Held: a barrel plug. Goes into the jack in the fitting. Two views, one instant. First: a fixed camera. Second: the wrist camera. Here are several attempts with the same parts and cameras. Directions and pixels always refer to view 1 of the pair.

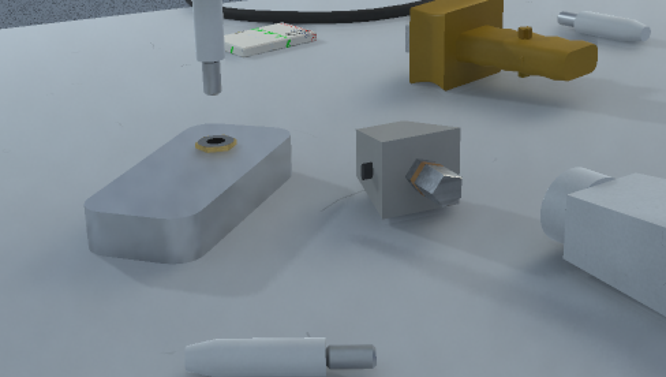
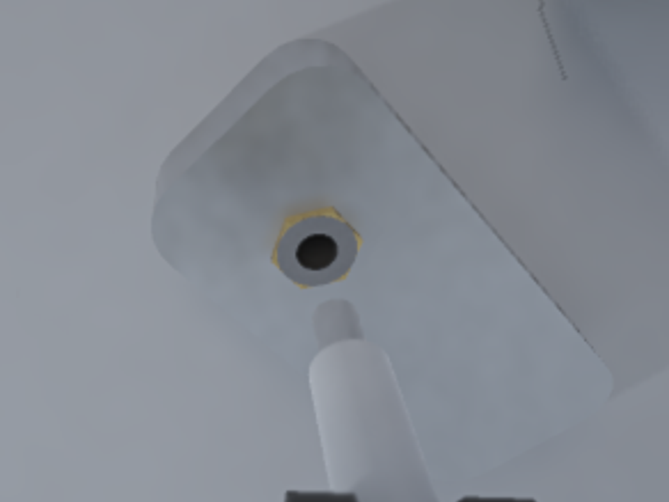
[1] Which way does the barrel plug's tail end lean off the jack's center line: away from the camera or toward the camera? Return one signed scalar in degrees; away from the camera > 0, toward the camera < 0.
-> 0
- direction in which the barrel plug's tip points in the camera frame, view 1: [0.09, 0.90, 0.43]

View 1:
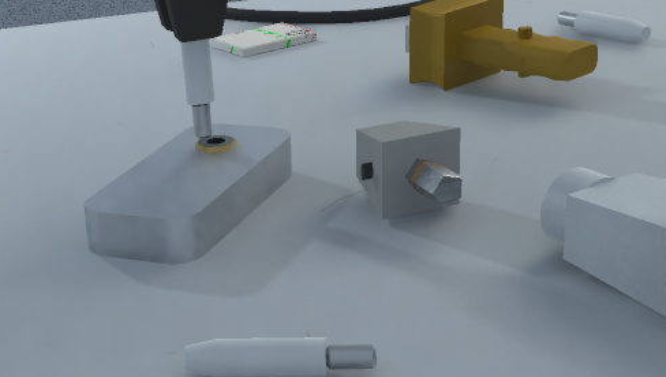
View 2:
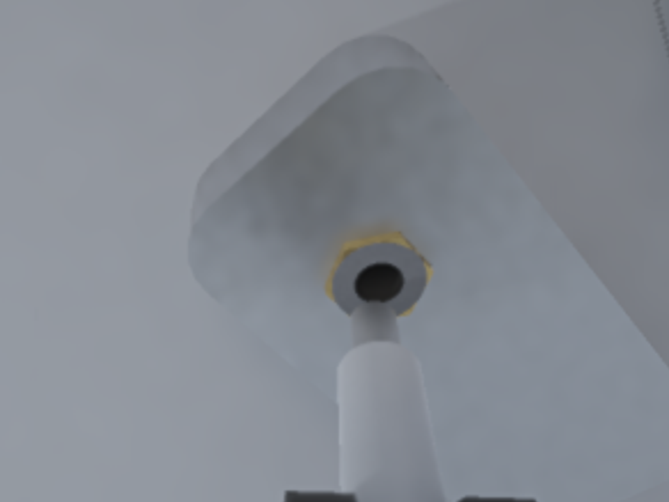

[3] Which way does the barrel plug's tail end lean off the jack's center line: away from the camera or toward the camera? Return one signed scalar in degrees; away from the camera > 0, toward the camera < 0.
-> +6
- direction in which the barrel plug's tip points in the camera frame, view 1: [0.12, 0.93, 0.34]

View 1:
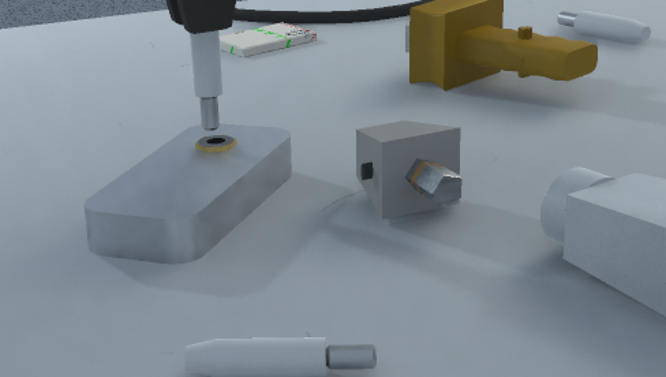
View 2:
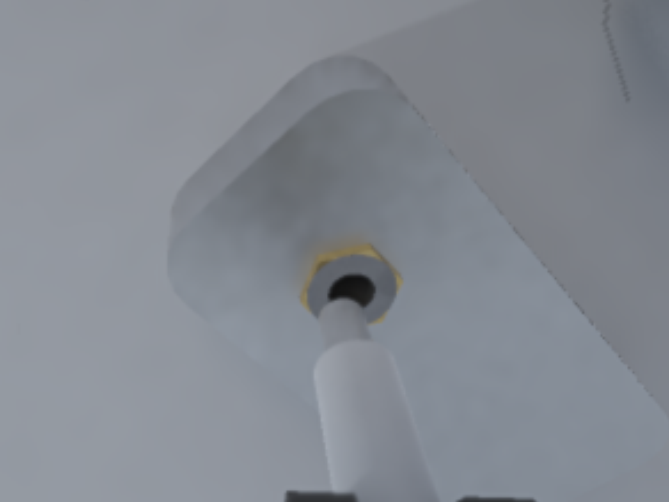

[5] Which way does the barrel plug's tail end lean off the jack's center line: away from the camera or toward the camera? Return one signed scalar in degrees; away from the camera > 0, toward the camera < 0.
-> +1
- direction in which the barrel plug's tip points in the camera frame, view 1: [0.10, 0.91, 0.41]
